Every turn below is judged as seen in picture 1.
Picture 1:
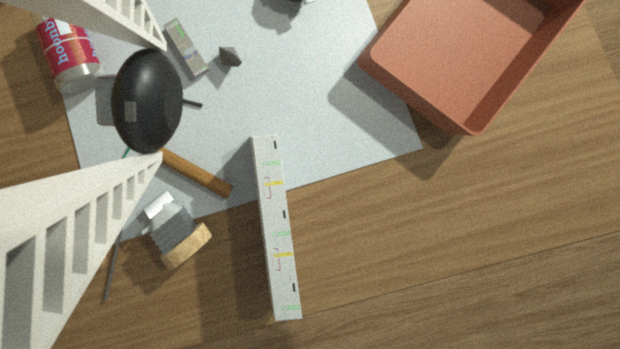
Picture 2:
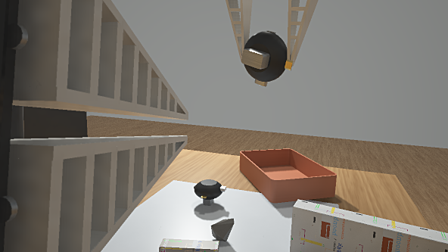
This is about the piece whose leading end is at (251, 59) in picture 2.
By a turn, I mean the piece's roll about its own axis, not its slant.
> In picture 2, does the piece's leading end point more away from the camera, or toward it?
Toward

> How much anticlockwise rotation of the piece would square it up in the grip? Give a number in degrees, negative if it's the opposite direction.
-11
